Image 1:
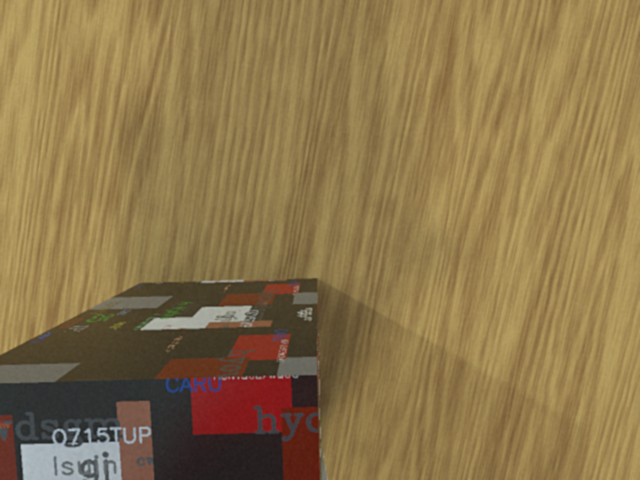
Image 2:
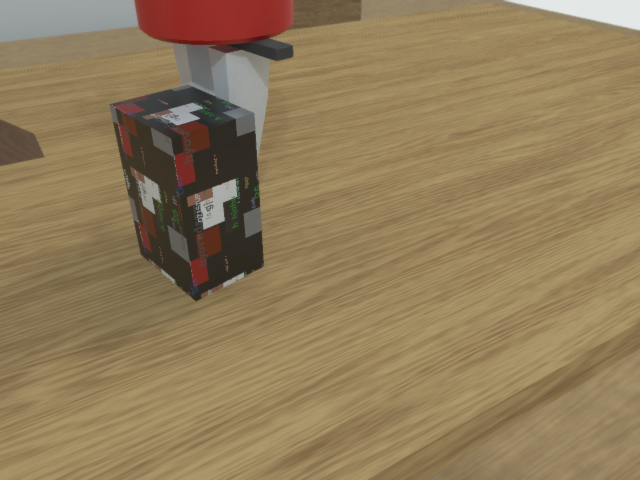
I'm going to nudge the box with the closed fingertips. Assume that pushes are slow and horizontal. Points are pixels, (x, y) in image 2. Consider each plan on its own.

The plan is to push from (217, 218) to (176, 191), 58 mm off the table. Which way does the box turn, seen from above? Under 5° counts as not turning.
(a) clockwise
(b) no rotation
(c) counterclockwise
a

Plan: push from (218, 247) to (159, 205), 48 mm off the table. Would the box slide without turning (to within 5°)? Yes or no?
No
